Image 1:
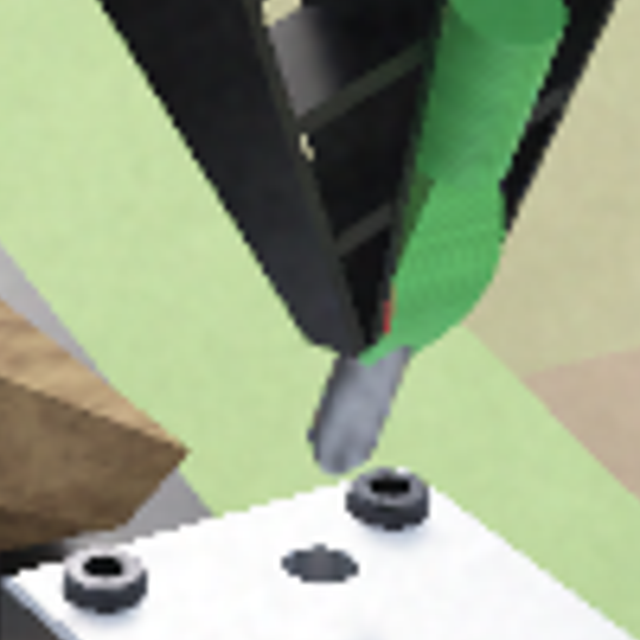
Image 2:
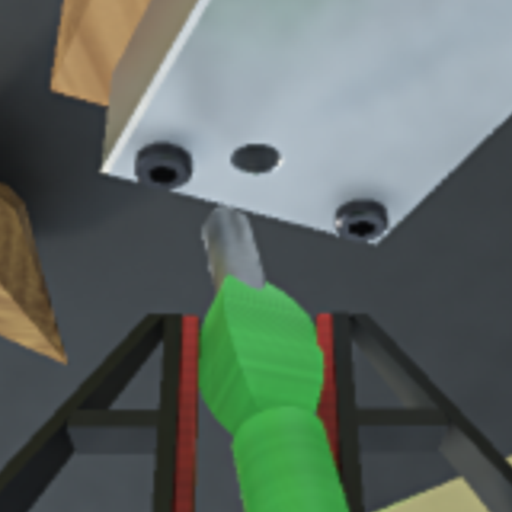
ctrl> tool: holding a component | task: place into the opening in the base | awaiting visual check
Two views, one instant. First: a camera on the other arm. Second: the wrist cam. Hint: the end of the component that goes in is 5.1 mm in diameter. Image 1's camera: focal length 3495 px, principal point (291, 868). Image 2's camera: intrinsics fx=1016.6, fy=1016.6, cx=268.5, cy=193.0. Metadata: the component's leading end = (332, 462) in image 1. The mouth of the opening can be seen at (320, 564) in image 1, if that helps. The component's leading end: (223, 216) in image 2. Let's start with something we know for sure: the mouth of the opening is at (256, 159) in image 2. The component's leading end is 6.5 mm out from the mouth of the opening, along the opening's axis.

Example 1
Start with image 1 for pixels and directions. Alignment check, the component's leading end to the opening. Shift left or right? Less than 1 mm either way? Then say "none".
none
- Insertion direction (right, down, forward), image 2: [-0.01, -0.81, 0.58]

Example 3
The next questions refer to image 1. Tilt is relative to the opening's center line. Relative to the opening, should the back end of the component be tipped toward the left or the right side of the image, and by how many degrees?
Toward the left side, 12.0 degrees

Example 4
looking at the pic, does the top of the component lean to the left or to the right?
right
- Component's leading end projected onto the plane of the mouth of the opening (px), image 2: (224, 168)
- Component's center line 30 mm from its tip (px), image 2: (274, 421)

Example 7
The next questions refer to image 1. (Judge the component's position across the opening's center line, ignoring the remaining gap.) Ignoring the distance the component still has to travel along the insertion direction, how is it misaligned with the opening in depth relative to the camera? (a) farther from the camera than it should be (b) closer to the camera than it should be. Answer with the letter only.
a

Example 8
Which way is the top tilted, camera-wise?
Toward the camera.

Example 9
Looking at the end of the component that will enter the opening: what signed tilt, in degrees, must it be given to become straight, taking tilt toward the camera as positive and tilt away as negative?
18.3°
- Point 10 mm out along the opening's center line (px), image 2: (256, 235)
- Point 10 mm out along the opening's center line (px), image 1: (328, 445)
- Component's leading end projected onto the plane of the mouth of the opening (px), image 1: (327, 538)
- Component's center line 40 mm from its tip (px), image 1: (488, 57)
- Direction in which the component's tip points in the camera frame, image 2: [-0.18, -0.56, 0.81]

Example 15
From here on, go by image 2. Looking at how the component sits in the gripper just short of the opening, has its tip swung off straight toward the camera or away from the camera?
Its tip has swung 19.8° away from the camera.

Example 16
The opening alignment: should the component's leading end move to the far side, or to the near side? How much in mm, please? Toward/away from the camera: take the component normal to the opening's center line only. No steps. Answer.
Near side, 1.6 mm
